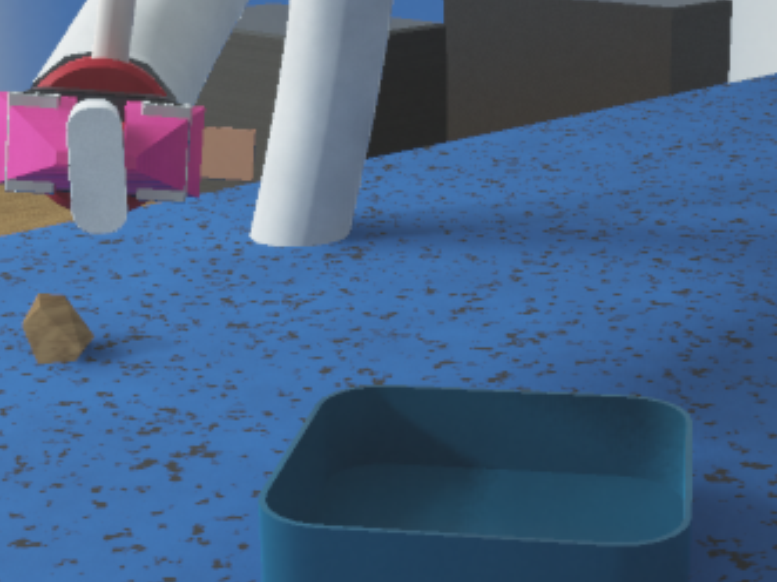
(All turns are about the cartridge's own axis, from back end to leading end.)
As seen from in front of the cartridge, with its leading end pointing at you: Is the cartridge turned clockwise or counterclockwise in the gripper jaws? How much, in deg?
7° counterclockwise
